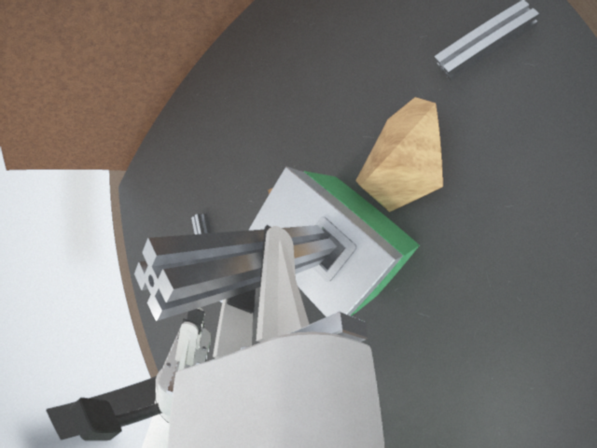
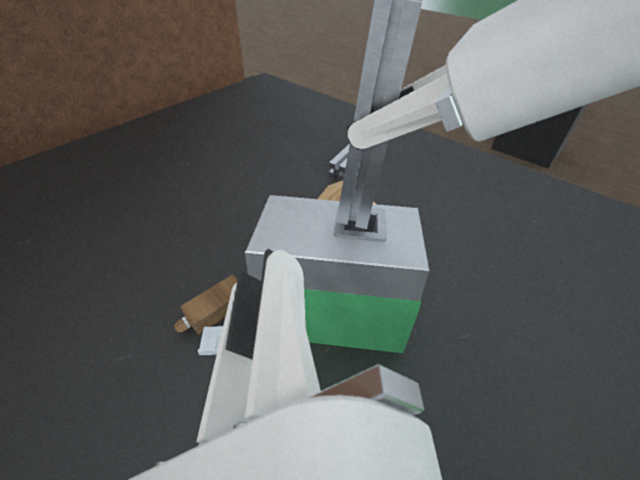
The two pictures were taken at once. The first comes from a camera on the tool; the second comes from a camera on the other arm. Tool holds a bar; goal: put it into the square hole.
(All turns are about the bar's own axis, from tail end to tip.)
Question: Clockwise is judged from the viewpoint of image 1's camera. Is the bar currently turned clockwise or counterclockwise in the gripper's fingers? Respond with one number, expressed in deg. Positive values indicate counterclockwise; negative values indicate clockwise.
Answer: +11.8
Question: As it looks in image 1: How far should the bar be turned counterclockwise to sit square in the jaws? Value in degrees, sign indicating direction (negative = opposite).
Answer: -11.8
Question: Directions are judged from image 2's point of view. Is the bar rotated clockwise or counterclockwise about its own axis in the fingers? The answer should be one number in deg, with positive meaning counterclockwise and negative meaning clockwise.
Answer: +11.8
